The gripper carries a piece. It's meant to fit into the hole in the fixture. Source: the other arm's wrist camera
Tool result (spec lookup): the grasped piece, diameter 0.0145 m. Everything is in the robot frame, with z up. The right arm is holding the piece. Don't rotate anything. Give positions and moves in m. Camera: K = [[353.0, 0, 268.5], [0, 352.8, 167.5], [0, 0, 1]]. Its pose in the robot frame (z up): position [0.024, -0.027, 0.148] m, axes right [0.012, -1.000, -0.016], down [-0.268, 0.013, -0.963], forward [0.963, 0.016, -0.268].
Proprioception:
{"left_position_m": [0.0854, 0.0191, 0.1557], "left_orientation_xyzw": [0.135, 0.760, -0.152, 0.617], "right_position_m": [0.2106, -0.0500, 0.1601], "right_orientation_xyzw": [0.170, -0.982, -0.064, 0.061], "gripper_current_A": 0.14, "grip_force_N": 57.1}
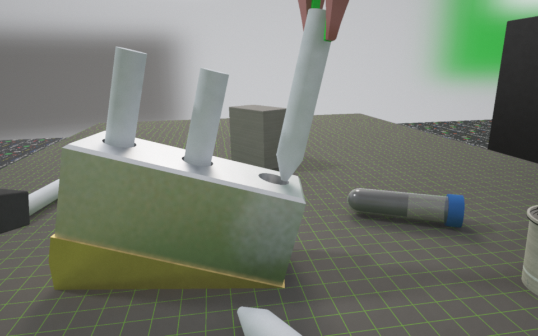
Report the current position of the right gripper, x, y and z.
[0.2106, -0.0500, 0.1601]
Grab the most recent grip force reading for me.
57.1 N
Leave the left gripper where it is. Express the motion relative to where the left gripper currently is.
[0.0000, 0.0000, 0.0000]
